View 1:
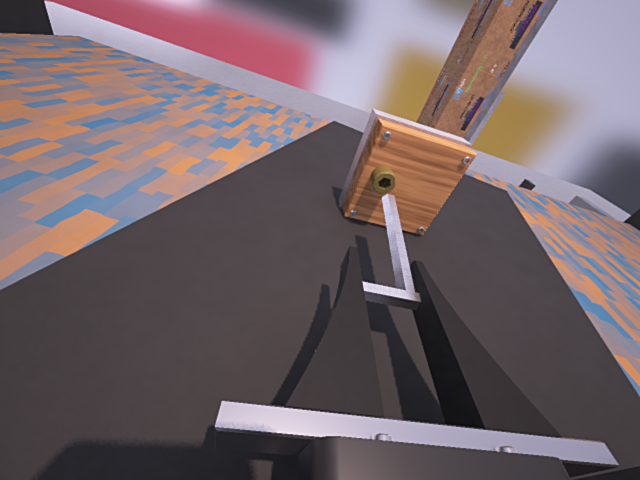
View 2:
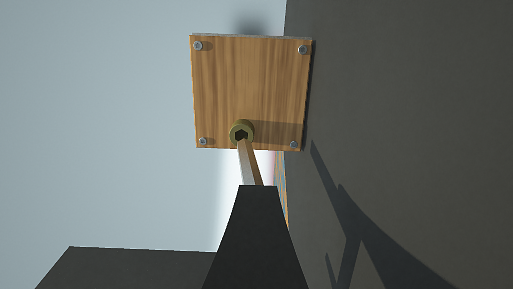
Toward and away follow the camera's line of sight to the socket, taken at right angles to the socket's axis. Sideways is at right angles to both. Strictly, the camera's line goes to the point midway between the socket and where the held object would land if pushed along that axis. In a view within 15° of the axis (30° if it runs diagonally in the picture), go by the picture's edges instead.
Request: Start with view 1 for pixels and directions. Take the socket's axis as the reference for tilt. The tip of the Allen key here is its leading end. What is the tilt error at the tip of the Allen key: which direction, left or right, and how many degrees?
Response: Right, 7°
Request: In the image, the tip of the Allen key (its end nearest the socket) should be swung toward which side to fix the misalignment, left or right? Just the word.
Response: left
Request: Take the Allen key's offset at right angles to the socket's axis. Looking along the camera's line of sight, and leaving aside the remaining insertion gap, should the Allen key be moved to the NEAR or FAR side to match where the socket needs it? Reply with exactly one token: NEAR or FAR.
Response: NEAR
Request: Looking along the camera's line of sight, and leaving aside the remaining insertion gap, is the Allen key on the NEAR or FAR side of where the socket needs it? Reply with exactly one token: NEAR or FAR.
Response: FAR
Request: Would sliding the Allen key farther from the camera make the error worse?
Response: Yes
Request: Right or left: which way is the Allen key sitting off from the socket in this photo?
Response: left
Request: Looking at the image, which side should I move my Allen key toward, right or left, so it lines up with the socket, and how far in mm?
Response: Right, 1.7 mm
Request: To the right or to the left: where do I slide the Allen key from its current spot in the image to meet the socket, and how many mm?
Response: To the right, 1.7 mm
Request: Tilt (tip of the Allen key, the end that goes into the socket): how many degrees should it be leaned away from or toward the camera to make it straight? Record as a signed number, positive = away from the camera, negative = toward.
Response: 6°
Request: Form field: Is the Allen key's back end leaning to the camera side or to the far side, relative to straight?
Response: The back end leans 6° to the far side.
